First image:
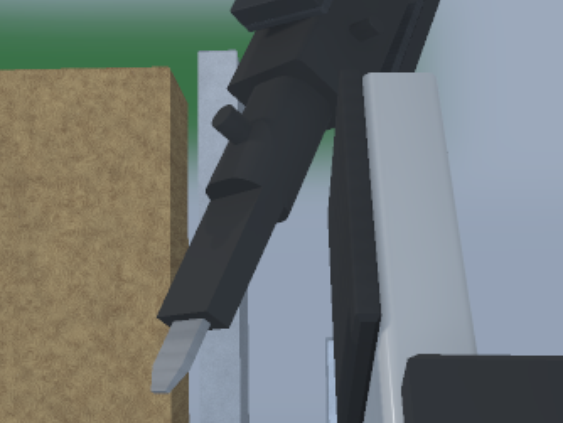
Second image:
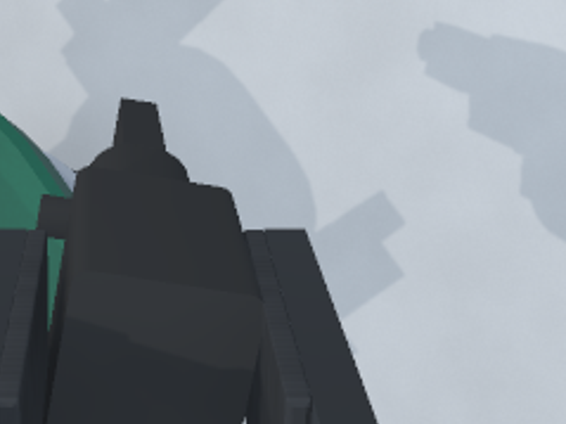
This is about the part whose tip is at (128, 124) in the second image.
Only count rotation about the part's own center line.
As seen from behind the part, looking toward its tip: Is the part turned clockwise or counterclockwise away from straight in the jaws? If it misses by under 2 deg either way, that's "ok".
clockwise

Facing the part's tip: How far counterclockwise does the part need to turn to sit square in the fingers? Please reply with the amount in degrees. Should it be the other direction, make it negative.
-9.8
